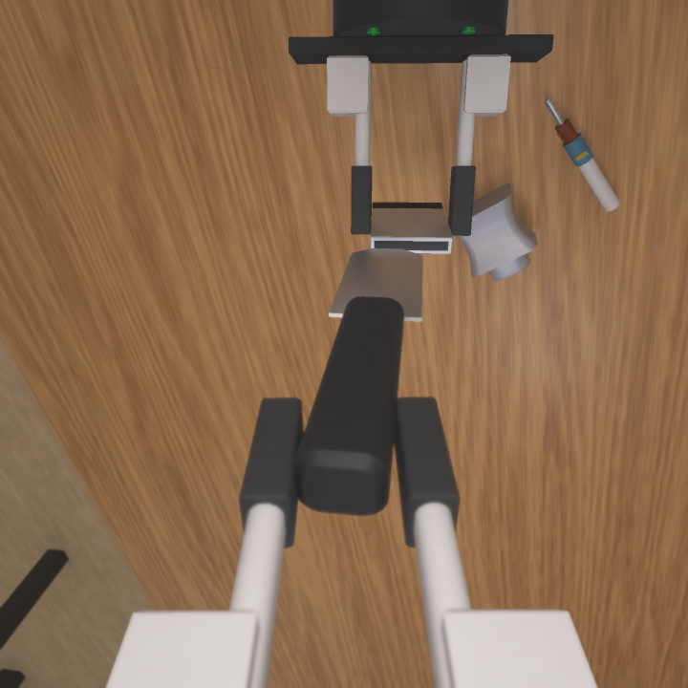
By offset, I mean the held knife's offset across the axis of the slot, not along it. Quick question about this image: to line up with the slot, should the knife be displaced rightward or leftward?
It should be displaced rightward.

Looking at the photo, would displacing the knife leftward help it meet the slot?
No

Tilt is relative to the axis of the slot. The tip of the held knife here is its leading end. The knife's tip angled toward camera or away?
away

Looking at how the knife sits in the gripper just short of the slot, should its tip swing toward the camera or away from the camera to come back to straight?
Its tip should swing 4° toward the camera.

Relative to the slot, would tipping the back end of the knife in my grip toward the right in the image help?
Yes

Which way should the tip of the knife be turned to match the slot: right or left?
Left

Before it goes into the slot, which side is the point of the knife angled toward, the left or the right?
It's angled toward the right.

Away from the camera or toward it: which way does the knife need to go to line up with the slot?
away

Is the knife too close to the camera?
Yes.

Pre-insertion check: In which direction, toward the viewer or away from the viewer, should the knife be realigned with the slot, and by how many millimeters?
Away from the viewer, 1.6 mm
